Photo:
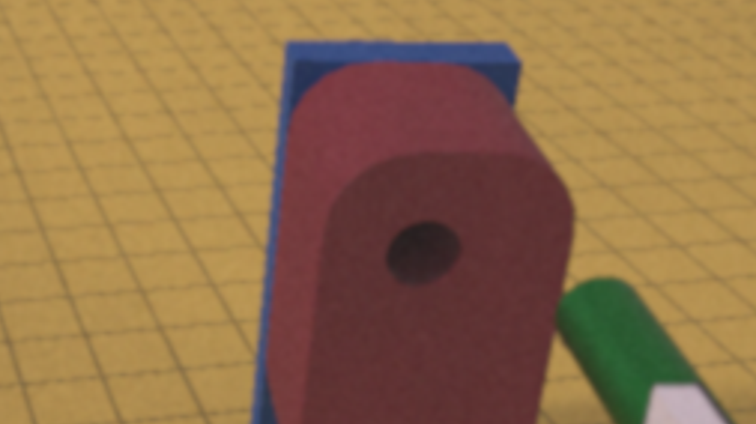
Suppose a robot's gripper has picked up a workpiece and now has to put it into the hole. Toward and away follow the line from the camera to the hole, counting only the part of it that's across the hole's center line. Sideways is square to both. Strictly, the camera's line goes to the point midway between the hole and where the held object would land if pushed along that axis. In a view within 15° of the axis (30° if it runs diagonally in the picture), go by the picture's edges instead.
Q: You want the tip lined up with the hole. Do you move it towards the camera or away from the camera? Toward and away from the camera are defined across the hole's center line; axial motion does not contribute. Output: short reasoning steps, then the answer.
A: Tip at x=596, y=311, hole at x=424, y=255
Gap along the axis ≈ 36.9 mm
Pushed straight in, it lands at x=506, y=171
Its miss has a component of 36.5 px towards the camera
Scale that way ≈ 6.36 px/mm
Offset = 36.5 / 6.36 = 5.7 mm
=> Away
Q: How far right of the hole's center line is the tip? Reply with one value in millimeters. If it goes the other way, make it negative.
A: 14.8
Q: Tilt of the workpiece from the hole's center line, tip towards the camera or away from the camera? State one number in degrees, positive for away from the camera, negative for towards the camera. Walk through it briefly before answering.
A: If it were straight, the workpiece would be seen about 36° from end-on
It's seen about 35° from end-on
Its tail end leans 36 - 35 = 1° towards the camera, so its tip points away from the camera
=> 1
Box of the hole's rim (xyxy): [385, 221, 462, 288]
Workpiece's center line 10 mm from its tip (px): x=627, y=357
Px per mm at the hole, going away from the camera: 6.2
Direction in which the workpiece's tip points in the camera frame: [0.00, -0.45, 0.89]
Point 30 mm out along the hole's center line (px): x=479, y=373
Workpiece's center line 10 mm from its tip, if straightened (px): x=627, y=359
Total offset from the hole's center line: 15.9 mm
